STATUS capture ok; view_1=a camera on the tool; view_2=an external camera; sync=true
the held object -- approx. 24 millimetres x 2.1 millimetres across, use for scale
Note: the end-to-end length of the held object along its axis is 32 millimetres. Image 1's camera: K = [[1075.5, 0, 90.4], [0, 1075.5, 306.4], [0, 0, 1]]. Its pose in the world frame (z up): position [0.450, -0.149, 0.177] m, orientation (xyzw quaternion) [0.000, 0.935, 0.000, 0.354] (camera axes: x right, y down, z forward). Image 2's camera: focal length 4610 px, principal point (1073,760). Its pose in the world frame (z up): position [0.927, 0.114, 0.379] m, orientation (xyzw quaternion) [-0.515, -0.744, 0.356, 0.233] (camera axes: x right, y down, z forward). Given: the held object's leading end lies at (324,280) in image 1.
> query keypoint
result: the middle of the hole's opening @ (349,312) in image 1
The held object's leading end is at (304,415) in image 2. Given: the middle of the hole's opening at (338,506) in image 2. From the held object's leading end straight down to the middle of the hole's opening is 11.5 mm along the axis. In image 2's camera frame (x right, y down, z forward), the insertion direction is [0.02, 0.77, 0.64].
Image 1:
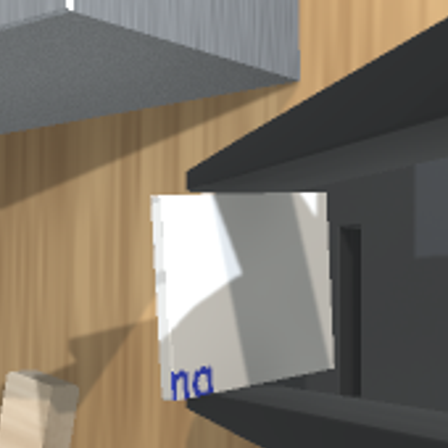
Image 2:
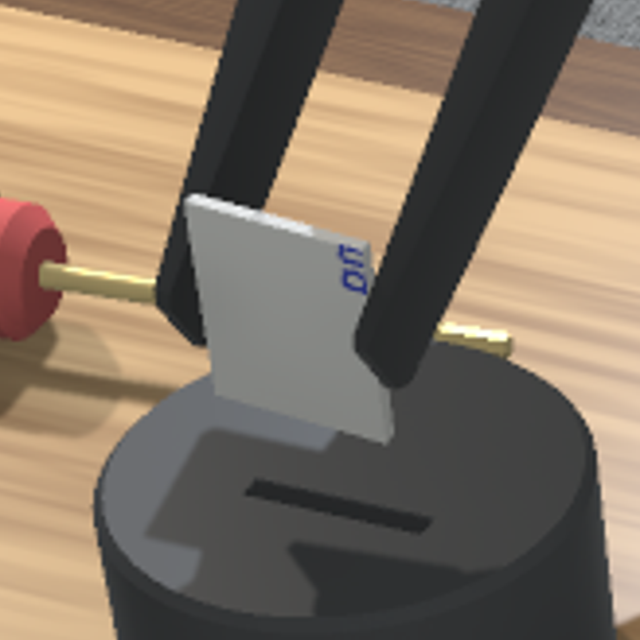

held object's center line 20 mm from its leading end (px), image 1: (228,291)
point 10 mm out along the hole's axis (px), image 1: (315,312)
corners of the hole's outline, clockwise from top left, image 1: (339,226), (359,225), (359,399), (339,398)
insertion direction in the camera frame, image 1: [0.66, 0.00, 0.75]
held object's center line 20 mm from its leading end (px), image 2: (287,296)
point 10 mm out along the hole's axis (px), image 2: (328,442)
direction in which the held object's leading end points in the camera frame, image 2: [-0.02, 0.68, 0.74]
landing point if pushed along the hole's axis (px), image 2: (316,489)
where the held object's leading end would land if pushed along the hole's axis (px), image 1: (364,281)

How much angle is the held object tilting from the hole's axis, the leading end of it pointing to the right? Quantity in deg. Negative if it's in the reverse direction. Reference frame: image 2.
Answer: -0.5

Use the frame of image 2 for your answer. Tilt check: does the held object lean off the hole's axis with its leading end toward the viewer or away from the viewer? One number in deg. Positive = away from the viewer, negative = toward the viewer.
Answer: 8.1

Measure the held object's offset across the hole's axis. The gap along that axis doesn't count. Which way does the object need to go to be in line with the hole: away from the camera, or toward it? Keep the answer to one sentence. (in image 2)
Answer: It needs to go toward the camera.

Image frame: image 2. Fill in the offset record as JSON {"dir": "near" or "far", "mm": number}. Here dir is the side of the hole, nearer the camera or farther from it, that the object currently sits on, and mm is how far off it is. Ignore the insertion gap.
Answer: {"dir": "far", "mm": 4.4}

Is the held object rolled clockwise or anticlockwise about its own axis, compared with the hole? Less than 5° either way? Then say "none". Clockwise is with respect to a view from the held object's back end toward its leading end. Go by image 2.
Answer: none
